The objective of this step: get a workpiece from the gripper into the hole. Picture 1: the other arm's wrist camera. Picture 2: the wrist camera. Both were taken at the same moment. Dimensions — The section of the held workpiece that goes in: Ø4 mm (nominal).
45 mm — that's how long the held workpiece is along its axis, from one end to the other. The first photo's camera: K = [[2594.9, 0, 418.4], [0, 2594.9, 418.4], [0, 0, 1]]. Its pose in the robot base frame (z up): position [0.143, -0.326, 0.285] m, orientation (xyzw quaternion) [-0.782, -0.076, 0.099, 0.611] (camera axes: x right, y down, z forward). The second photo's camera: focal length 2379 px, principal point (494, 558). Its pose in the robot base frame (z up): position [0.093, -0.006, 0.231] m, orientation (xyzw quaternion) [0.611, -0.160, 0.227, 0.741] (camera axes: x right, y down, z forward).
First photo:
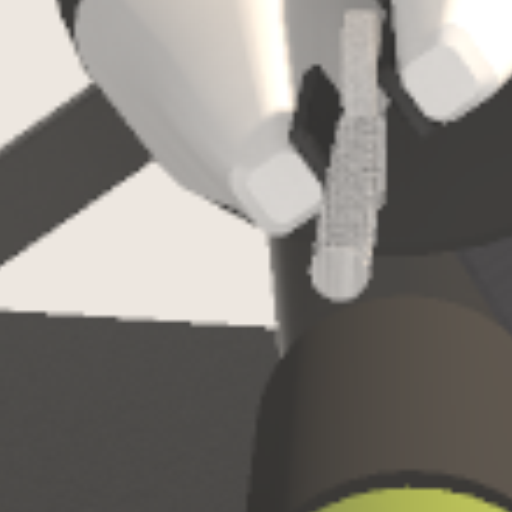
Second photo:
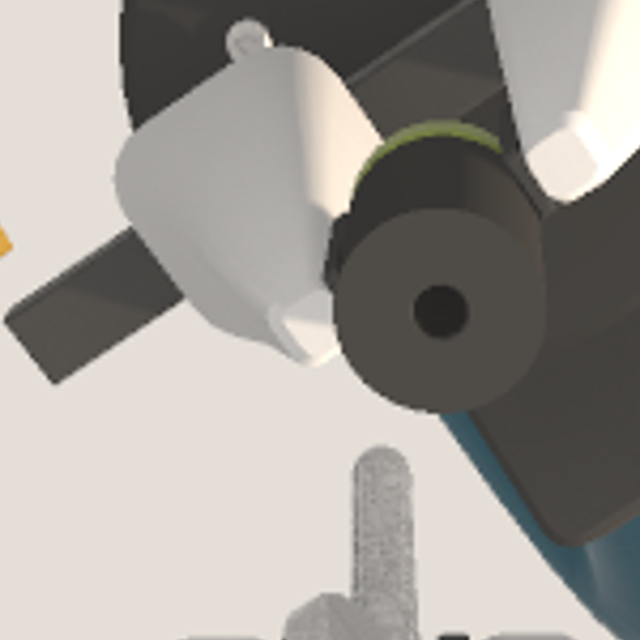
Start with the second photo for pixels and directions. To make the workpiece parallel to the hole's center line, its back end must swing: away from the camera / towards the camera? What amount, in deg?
away, 1 degree
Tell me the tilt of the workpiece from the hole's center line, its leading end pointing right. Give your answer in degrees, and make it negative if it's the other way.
-2
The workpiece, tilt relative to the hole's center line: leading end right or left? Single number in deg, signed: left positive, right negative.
2
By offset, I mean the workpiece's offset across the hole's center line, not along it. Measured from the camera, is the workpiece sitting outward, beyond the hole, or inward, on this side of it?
Outward
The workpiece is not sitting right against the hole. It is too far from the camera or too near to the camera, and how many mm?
Too far from the camera, by 2.3 mm.
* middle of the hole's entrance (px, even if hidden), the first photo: (406, 437)
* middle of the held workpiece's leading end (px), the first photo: (339, 274)
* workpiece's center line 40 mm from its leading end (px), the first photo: (366, 102)
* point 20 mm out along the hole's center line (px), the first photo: (403, 314)
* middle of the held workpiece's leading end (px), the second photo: (381, 472)
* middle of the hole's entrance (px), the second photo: (440, 312)
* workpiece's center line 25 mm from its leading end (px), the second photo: (384, 627)
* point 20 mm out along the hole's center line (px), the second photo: (437, 399)
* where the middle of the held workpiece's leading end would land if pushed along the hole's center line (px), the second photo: (393, 337)
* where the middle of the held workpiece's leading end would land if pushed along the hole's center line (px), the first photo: (331, 445)
